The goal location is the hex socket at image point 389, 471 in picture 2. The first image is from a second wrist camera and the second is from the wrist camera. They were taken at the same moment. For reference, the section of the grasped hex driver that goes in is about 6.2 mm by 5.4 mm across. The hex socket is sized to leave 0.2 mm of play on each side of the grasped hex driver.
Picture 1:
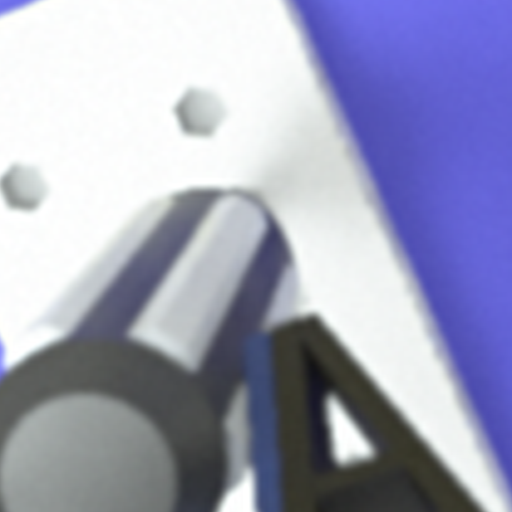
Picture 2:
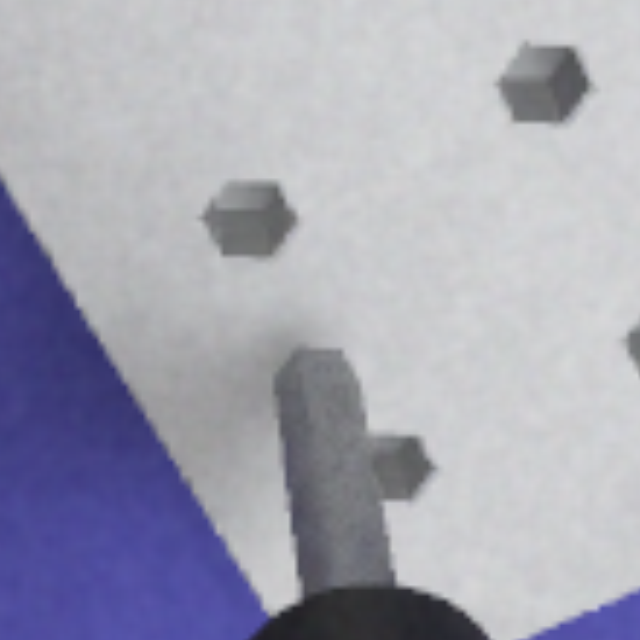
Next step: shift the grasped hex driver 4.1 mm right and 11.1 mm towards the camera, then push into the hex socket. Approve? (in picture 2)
Not yet. That move goes the wrong way. Shift the grasped hex driver 4.1 mm right and 11.1 mm away from the camera. Then push it straight in.
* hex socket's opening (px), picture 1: (200, 112)
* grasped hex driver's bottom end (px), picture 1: (243, 209)
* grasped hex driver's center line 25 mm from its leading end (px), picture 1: (221, 249)
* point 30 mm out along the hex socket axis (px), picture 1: (166, 147)
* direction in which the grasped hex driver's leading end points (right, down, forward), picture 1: [0.12, -0.08, 0.99]
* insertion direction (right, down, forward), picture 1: [0.12, -0.08, 0.99]
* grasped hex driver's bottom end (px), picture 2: (316, 378)
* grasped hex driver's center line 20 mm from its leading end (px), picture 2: (340, 535)
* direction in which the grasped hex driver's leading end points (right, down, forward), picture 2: [-0.12, -0.59, 0.80]
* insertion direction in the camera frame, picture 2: [-0.12, -0.59, 0.80]
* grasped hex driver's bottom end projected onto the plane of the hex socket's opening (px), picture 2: (311, 351)
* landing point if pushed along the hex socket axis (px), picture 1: (246, 204)
